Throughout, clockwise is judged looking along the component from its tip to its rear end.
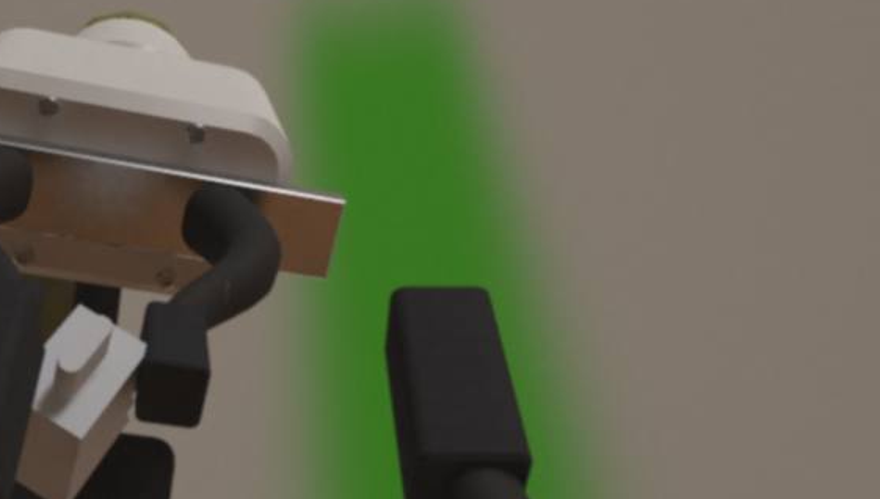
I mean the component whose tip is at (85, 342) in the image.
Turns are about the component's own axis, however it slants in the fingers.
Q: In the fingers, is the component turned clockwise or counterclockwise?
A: clockwise
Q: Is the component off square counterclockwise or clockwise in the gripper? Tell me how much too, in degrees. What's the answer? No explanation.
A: clockwise, 26 deg
